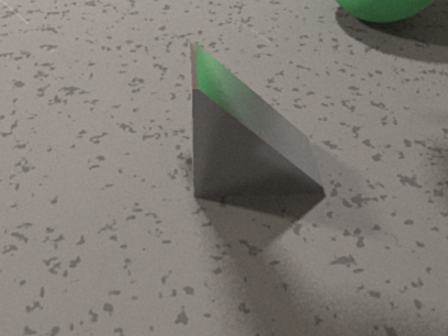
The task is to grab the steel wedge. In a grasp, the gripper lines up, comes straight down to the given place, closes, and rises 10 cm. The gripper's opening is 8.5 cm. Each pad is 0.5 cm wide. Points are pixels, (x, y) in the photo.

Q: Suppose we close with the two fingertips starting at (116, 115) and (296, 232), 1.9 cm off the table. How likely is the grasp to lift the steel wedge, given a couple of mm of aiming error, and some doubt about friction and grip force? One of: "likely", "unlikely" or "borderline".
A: unlikely
